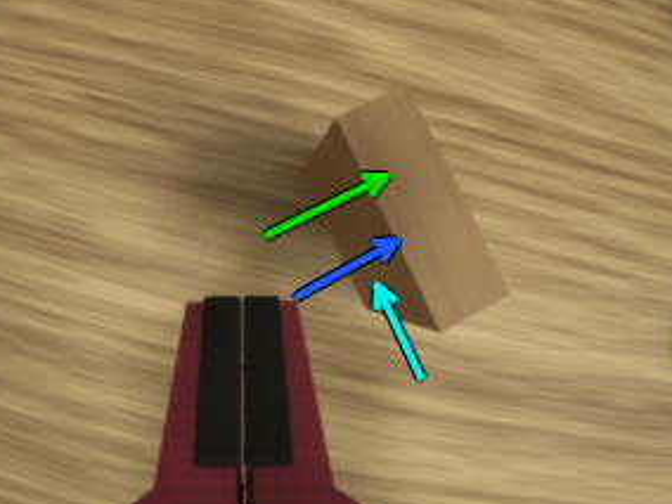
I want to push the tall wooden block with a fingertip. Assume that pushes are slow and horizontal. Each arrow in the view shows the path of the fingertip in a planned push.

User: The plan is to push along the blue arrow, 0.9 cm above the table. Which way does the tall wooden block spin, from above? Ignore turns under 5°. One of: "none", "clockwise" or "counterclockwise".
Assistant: counterclockwise
